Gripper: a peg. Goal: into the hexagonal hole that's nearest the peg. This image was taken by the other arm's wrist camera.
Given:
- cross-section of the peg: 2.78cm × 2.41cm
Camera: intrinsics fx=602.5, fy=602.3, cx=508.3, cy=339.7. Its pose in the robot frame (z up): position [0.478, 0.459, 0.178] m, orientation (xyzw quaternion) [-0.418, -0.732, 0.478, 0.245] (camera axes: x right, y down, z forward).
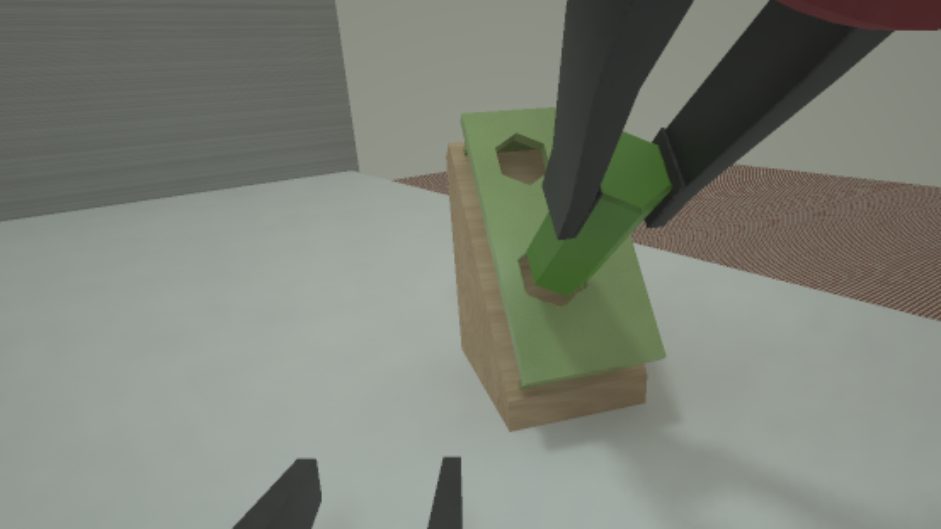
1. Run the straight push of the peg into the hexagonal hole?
Yes. It's lined up and straight, so push it straight in.
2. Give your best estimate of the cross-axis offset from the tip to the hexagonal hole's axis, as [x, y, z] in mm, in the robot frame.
[0.0, 0.0, 0.0]
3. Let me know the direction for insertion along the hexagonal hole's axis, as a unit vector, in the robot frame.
[-0.50, -0.59, -0.64]
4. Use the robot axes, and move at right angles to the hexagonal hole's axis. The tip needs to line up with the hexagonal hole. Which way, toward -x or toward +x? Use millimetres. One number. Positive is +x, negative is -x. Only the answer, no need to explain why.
0.0
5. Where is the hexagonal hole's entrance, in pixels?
(552, 272)
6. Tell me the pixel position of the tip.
(558, 265)
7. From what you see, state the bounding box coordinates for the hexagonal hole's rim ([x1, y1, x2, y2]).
[519, 241, 585, 305]
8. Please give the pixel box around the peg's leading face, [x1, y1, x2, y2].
[529, 237, 587, 293]
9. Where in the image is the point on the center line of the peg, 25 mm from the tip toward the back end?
(579, 237)
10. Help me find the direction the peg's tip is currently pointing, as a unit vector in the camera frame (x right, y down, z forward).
[-0.21, 0.27, 0.94]
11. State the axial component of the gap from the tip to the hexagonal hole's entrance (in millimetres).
8.1
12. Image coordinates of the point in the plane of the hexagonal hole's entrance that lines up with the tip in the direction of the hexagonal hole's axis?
(552, 272)
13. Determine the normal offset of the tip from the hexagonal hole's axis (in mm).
0.0
